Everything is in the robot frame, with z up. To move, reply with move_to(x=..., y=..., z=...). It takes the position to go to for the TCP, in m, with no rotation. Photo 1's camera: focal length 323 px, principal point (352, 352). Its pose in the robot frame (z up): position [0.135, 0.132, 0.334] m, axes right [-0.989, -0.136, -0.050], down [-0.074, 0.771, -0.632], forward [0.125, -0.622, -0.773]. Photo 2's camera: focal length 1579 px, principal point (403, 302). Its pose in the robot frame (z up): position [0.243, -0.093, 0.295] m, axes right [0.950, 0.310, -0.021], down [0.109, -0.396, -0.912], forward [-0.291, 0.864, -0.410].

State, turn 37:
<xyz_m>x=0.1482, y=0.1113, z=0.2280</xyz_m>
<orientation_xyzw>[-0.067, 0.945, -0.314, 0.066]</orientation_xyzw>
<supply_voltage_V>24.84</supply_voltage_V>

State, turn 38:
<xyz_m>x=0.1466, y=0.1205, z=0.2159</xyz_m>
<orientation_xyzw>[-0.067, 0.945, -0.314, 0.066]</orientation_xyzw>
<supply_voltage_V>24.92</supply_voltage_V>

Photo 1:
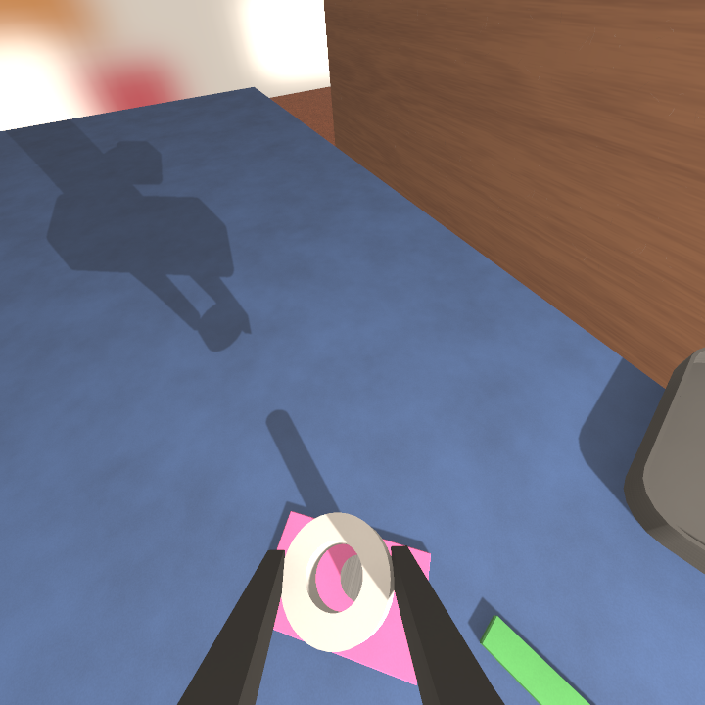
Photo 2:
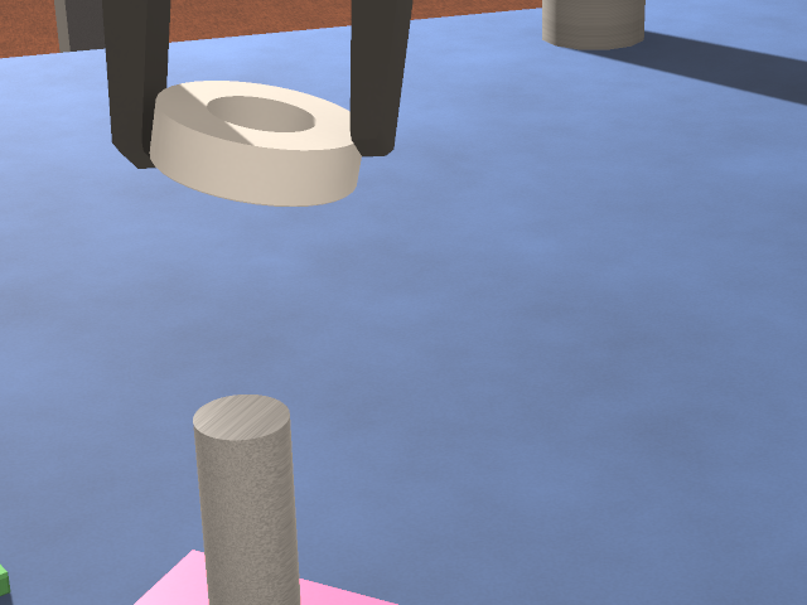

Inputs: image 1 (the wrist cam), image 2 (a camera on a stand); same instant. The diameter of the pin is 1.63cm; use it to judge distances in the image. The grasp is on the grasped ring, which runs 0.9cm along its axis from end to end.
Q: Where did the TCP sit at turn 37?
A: x=0.1482, y=0.1113, z=0.2280
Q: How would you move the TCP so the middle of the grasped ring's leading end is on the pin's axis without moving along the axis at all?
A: move_to(x=0.1430, y=0.1169, z=0.2159)
